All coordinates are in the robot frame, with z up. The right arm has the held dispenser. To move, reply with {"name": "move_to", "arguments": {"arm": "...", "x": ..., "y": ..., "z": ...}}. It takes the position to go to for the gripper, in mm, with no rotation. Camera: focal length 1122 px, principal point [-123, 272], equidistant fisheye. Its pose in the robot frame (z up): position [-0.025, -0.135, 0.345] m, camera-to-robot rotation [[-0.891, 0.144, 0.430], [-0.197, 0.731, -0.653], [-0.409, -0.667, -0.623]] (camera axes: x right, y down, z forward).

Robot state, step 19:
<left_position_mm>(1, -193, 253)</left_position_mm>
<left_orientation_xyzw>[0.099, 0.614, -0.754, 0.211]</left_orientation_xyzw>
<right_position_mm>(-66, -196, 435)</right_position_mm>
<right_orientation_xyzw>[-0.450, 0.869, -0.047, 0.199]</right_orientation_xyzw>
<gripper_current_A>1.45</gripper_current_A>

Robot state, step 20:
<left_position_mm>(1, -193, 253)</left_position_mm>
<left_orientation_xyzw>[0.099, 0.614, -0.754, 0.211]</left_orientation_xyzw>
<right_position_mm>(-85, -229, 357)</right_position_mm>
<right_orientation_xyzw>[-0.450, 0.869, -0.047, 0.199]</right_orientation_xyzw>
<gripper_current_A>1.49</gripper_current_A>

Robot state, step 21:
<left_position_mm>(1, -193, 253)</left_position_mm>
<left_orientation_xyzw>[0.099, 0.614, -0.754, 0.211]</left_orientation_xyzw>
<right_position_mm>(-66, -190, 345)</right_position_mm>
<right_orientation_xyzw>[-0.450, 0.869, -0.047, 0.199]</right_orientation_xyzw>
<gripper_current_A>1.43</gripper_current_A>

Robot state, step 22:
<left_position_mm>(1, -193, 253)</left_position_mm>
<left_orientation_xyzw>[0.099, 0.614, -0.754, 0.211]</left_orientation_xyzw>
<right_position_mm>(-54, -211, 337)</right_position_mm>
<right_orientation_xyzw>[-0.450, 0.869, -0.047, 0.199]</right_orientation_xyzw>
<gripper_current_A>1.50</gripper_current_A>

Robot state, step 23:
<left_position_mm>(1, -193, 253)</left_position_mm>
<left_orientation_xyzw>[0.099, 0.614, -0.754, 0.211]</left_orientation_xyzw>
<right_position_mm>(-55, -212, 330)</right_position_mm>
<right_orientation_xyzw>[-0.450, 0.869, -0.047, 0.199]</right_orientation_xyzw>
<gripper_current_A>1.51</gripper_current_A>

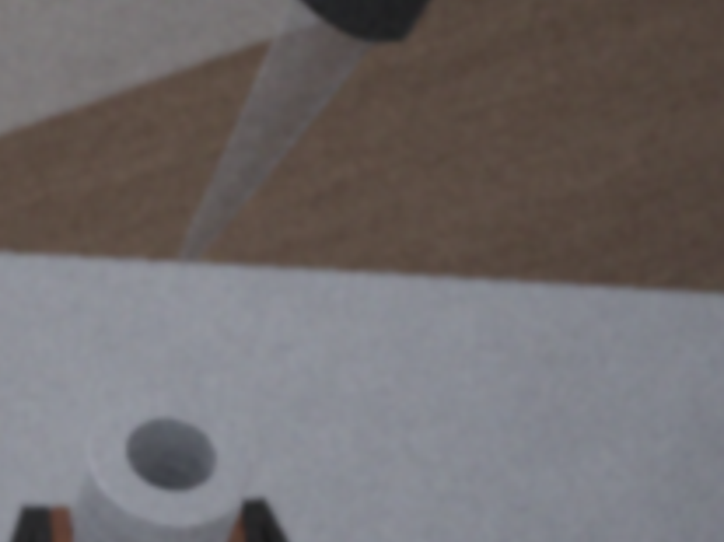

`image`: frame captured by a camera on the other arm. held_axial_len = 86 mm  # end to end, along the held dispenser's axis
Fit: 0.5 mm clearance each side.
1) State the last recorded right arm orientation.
[-0.450, 0.869, -0.047, 0.199]
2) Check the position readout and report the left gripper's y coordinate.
-193
